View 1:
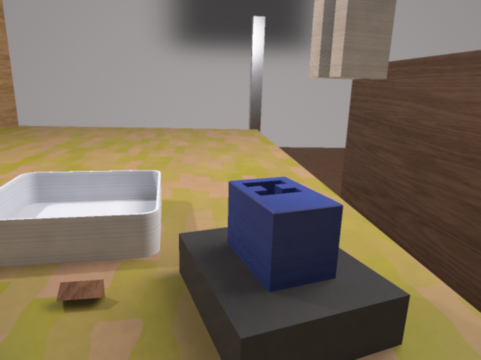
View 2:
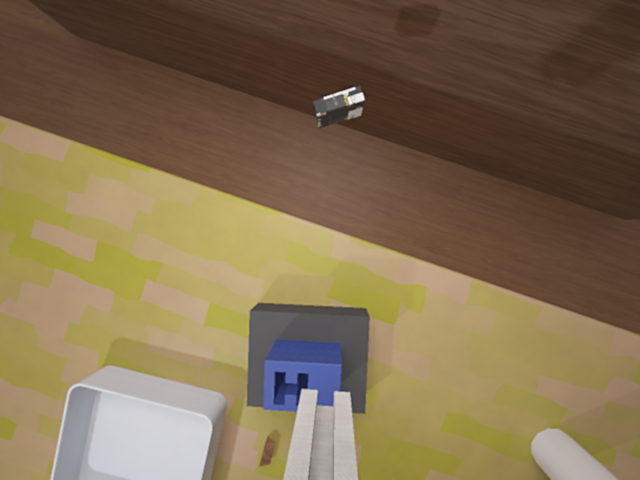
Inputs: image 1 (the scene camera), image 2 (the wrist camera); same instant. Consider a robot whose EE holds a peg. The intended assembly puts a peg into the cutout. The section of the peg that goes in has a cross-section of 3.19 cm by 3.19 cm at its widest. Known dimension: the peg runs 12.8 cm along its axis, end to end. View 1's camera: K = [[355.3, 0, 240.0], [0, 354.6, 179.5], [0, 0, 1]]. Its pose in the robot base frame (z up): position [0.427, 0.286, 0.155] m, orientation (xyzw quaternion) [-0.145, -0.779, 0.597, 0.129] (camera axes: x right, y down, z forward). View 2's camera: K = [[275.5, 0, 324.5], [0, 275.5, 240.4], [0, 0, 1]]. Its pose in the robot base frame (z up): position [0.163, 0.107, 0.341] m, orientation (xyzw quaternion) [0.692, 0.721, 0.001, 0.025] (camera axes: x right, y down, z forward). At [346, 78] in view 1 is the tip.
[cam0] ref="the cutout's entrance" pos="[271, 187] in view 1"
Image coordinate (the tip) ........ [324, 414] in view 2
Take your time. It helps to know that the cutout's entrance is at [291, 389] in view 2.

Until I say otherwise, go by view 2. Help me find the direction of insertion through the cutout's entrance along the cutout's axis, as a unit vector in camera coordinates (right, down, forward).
[0.04, -0.04, 1.00]
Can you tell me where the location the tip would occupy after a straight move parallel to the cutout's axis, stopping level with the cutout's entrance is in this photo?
[327, 361]
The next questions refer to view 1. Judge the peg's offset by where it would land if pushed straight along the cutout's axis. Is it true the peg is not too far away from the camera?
Yes
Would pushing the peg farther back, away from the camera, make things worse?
No
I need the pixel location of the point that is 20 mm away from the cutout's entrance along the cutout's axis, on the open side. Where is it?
[272, 159]
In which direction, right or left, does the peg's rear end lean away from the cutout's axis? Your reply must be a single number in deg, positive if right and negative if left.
0
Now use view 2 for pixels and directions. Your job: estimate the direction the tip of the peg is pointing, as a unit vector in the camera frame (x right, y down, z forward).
[0.04, -0.04, 1.00]
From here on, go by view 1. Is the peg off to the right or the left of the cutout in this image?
The right
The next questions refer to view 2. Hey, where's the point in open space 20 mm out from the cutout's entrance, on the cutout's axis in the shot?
[287, 402]
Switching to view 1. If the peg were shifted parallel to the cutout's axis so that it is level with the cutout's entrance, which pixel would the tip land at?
[334, 197]
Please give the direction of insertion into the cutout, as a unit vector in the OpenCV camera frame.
[-0.03, 0.97, 0.25]
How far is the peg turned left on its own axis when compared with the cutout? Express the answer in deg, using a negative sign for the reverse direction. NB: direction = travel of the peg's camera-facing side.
+1
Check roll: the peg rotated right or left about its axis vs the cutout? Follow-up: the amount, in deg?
1° left
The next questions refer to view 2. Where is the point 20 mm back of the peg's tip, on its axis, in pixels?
[323, 436]
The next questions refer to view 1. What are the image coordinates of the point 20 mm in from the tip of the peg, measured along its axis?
[349, 42]
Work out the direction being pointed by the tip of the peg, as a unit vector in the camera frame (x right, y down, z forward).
[-0.03, 0.97, 0.25]
